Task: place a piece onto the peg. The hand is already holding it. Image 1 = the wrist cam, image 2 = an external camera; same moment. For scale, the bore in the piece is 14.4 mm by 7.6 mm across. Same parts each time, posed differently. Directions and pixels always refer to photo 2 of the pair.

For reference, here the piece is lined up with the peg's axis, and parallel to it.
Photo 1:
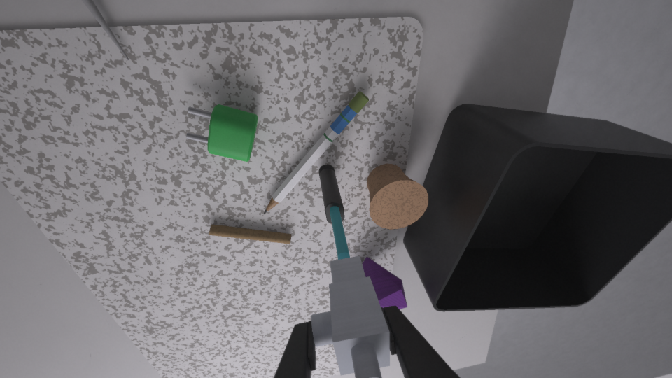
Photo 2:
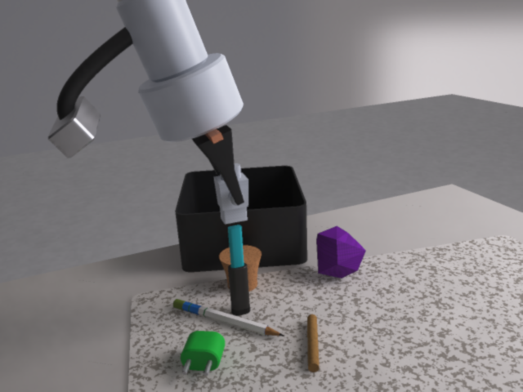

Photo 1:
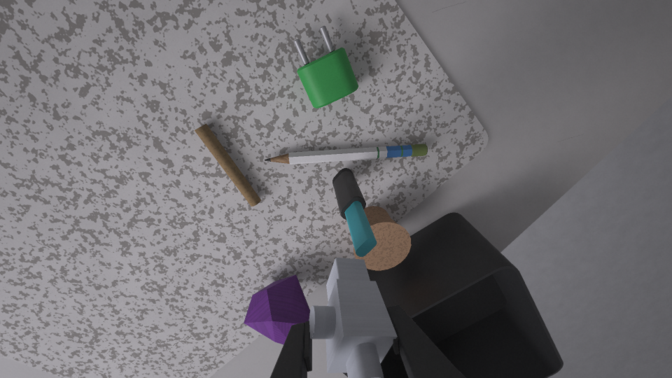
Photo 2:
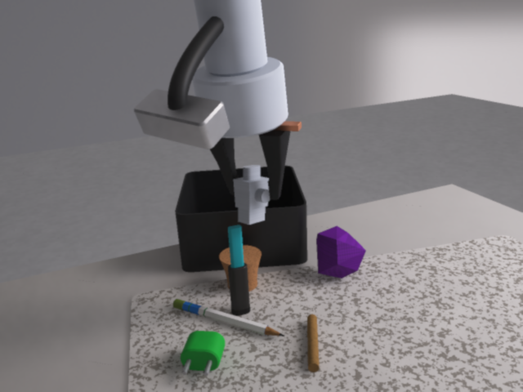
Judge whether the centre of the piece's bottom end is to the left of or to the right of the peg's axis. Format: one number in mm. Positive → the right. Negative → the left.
17
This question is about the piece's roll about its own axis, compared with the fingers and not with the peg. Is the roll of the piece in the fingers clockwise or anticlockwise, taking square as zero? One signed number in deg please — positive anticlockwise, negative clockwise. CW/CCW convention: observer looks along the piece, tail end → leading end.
-20
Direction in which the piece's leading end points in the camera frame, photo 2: [-0.01, 0.98, 0.22]

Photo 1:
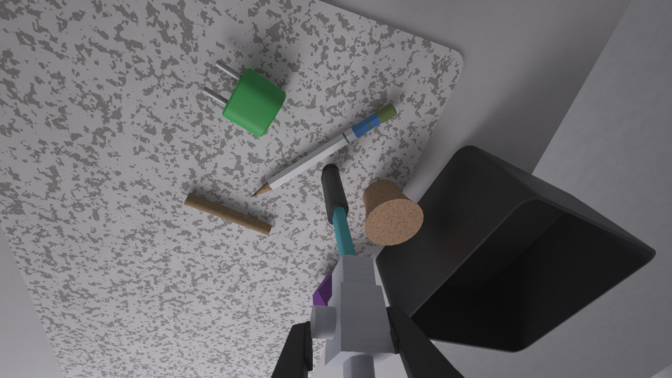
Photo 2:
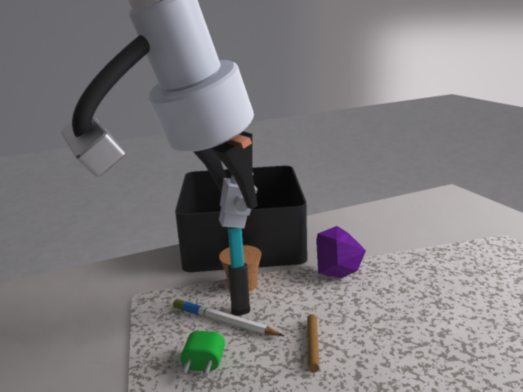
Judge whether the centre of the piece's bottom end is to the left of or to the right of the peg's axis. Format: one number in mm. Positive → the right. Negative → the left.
-3
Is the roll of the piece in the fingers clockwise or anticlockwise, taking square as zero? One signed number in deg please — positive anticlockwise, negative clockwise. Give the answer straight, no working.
-19
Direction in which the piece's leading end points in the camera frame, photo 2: [-0.22, 0.92, 0.31]
